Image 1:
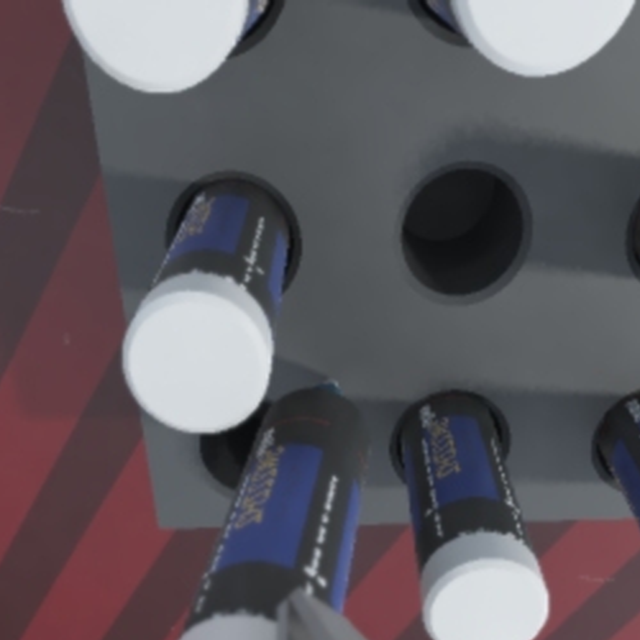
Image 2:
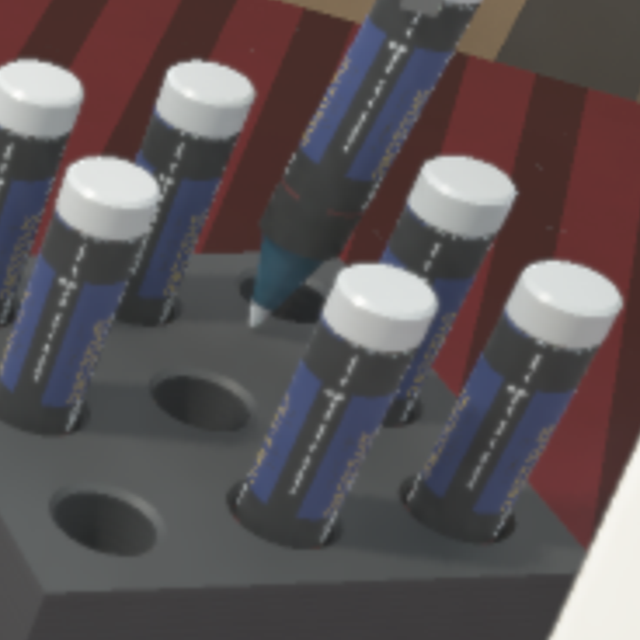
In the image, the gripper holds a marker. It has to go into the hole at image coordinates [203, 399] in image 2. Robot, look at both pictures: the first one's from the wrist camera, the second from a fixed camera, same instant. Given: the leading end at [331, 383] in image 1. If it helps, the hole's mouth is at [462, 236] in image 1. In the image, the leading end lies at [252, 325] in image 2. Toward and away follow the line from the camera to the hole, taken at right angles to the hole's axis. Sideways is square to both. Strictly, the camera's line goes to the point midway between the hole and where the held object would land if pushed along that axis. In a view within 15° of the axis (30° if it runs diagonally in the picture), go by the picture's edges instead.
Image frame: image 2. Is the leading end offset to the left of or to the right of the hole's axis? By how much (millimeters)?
3.5 mm right
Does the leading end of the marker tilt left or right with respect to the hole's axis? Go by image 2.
Left
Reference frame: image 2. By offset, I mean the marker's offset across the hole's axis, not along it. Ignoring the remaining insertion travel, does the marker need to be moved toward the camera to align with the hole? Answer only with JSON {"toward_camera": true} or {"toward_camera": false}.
{"toward_camera": true}
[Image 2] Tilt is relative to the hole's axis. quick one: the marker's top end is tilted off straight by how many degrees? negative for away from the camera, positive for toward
-4°
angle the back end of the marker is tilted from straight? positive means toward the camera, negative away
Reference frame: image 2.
-4°
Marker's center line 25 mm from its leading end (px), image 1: [313, 445]
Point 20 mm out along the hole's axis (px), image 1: [477, 273]
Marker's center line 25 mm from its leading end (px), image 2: [304, 229]
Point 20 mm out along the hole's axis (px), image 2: [235, 321]
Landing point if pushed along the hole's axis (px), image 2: [250, 331]
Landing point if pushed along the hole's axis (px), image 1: [331, 380]
